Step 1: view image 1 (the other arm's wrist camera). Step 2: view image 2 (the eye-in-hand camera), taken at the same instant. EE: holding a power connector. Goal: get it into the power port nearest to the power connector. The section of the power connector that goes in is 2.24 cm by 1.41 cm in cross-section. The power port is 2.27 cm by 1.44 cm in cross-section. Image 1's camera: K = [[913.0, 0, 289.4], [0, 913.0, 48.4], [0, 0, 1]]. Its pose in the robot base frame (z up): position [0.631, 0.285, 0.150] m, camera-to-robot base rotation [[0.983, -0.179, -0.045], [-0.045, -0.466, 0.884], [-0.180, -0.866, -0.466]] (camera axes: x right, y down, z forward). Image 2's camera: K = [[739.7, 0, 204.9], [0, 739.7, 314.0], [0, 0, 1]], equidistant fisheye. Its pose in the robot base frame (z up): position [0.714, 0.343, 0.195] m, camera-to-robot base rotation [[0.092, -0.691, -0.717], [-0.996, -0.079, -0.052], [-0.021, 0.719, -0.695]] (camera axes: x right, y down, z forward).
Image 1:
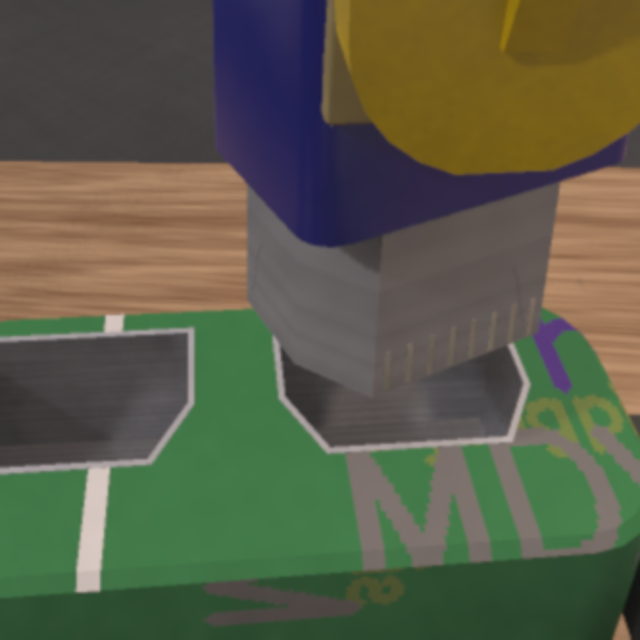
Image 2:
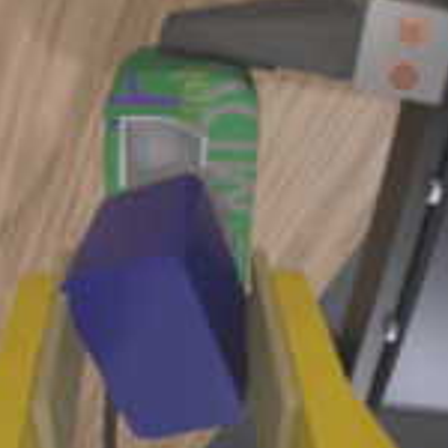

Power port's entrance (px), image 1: [402, 378]
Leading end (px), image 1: [406, 312]
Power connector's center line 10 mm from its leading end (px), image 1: [414, 208]
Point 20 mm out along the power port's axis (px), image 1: [422, 208]
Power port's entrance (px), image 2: [162, 176]
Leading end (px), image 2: [189, 219]
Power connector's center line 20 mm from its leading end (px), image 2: [174, 278]
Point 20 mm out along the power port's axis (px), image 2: [156, 224]
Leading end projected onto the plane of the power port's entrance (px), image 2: [190, 187]
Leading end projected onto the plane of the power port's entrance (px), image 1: [393, 426]

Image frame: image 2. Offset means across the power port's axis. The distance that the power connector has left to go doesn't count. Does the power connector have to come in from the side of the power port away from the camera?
Yes

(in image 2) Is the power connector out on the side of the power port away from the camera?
Yes

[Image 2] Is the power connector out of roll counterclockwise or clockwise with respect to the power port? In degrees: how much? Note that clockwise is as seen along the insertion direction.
22.2° counterclockwise

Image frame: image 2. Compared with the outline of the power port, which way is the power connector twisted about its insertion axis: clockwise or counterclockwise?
It's twisted counterclockwise.
